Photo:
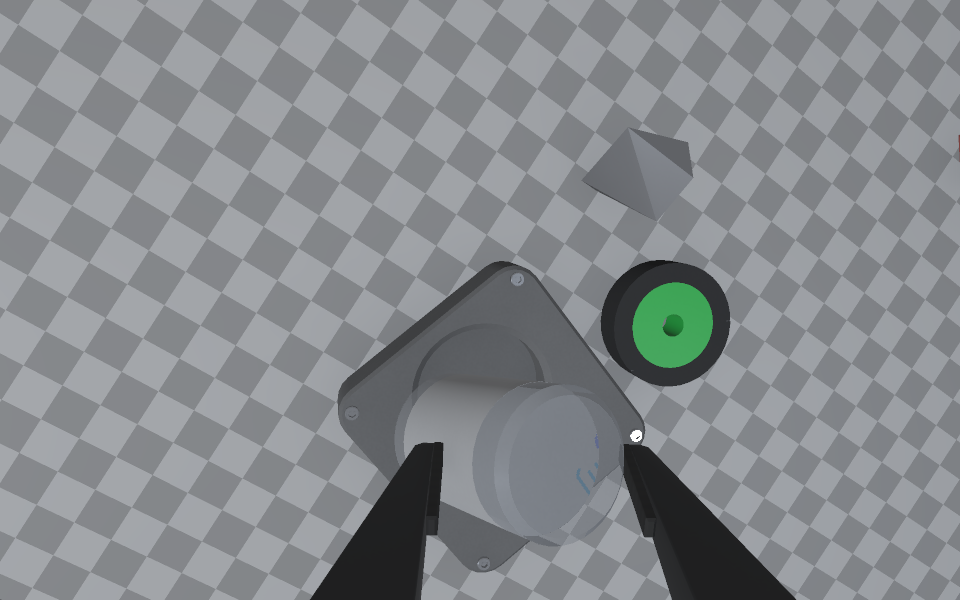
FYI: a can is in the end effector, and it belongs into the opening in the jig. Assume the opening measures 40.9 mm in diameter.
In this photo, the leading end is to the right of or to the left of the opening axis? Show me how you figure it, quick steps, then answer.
Leading end at [448, 434], opening at [483, 394]
Gap along the axis ≈ 34.2 mm
Pushed straight in, it lands at [430, 398]
Its miss has a component of 53.3 px to the left
Scale that way ≈ 3.2 px/mm
Offset = 53.3 / 3.2 = 16.7 mm
Answer: Left

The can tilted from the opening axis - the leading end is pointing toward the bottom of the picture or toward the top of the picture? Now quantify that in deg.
Down, 9°

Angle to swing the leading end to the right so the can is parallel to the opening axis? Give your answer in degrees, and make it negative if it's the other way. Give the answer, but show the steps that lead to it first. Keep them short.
Leading end at [448, 434]
50 mm back along its center line: [562, 464]
If it were straight, that would be at [489, 516]
The difference has a component of 76.7 px to the right
At about 4.94 px/mm, that's 76.7 / 4.94 = 15.5 mm
Its back end leans asin(15.5 / 50) = 18° that way, so its leading end points to the left
Answer: 18
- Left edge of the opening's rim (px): [418, 398]
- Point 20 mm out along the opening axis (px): [498, 413]
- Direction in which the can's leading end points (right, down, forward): [-0.49, 0.04, 0.87]
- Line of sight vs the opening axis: 20°
